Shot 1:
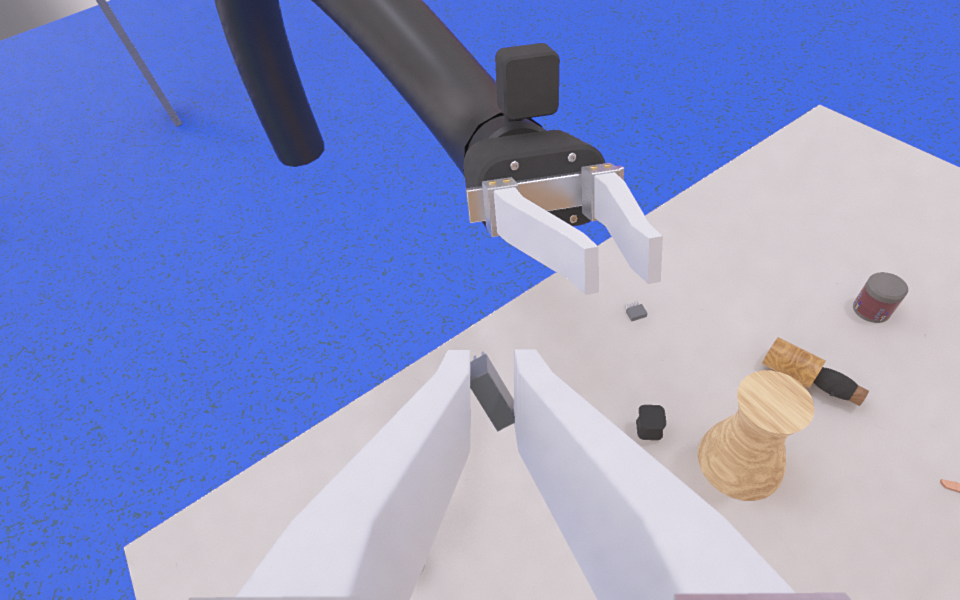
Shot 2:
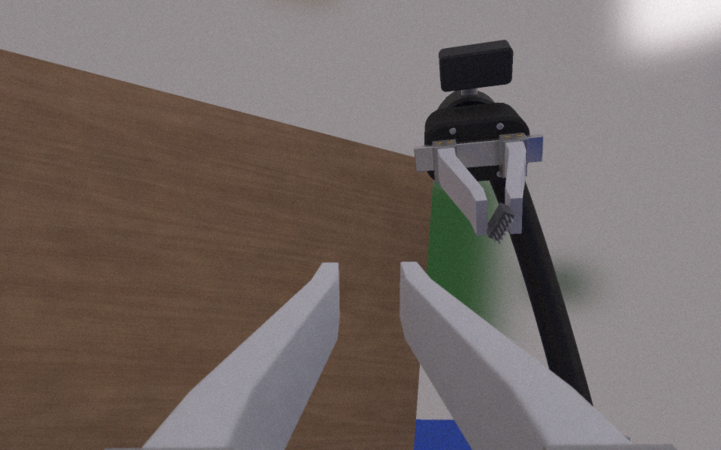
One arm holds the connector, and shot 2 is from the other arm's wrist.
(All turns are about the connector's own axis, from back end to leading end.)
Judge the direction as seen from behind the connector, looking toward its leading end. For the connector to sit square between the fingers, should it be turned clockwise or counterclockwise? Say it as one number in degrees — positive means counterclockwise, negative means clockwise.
-29
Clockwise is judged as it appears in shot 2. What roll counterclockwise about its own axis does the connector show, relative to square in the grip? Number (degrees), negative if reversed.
-29
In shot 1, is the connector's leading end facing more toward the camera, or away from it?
Away
